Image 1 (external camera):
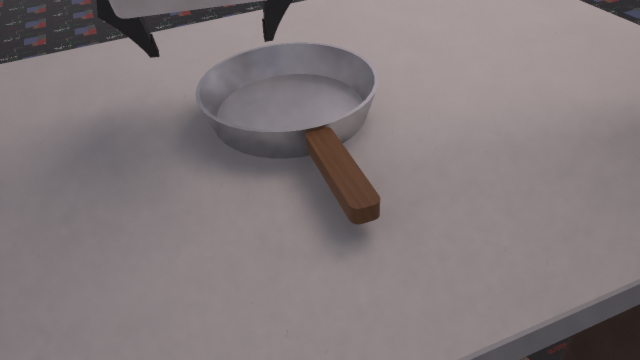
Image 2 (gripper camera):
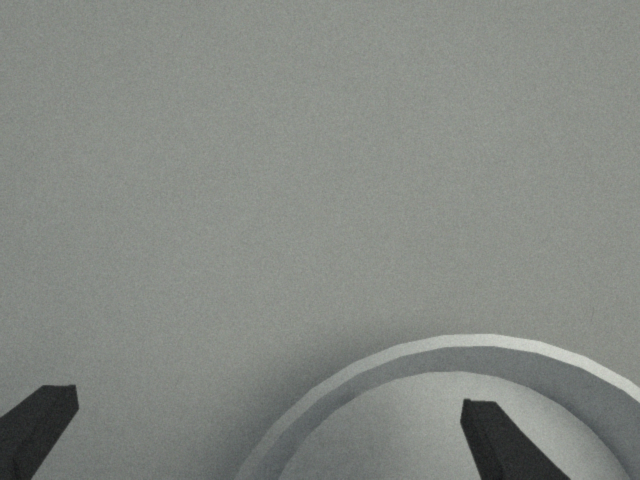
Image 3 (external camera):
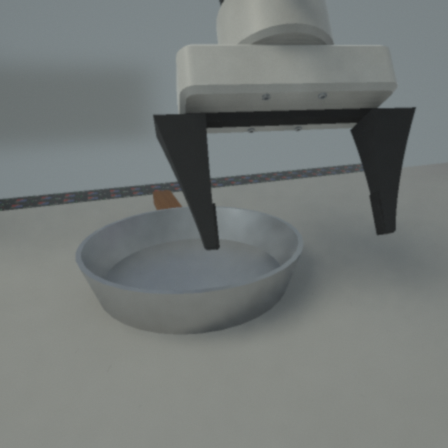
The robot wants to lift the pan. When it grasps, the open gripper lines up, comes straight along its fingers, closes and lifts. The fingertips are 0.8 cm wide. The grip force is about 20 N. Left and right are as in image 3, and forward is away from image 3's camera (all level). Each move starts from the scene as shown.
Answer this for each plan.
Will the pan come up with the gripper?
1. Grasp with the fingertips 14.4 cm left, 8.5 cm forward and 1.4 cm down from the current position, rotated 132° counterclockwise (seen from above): No.
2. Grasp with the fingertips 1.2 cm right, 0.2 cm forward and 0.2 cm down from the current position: No.
